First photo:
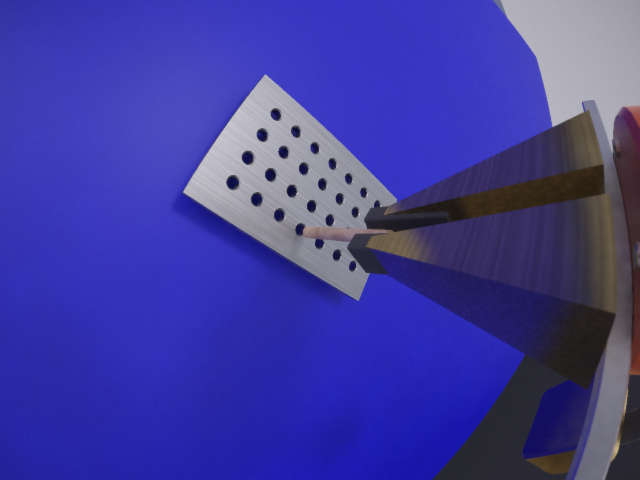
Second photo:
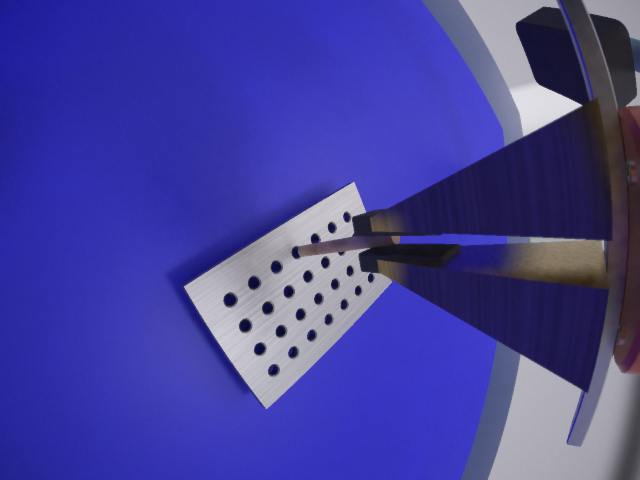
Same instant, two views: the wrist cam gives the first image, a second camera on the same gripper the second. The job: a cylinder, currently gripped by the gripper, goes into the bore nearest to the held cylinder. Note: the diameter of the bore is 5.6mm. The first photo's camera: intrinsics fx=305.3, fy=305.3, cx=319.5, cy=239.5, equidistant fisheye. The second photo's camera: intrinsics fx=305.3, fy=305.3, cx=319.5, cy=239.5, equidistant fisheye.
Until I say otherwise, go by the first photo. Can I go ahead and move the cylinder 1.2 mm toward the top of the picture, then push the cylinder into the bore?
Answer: Not yet. Tilt the cylinder's rear end 3° away from the viewer, pivoting on its tip. Then make that move, and guide it straight in.
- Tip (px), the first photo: (307, 232)
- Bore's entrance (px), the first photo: (301, 230)
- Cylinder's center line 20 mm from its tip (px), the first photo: (333, 234)
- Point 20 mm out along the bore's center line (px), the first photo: (327, 230)
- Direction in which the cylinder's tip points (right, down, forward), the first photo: [-0.56, -0.05, 0.82]
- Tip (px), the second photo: (302, 251)
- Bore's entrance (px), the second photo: (297, 252)
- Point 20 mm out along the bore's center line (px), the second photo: (325, 251)
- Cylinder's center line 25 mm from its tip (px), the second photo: (340, 245)
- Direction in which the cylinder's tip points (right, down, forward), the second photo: [-0.66, 0.12, 0.74]
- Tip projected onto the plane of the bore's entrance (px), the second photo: (295, 251)
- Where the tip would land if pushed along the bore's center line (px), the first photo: (301, 232)
